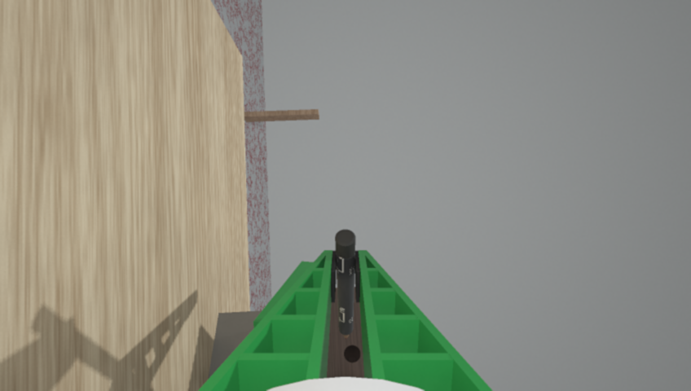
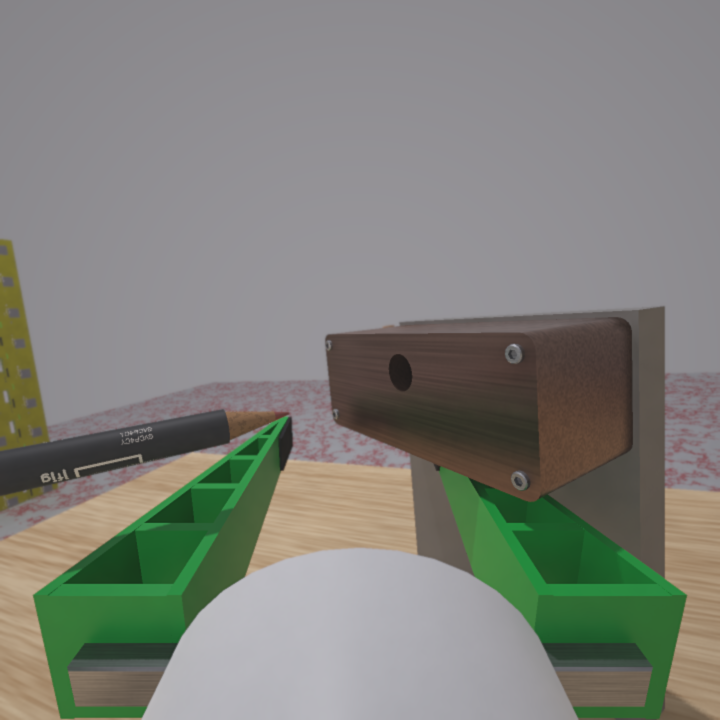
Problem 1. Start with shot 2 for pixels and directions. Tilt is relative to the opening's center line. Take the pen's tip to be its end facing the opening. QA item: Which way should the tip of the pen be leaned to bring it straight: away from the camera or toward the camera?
The tip should be leaned 2.7° away from the camera.
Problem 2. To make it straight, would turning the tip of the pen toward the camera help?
No
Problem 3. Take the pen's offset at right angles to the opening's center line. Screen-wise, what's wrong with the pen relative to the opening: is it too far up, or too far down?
It's too far down on the screen.
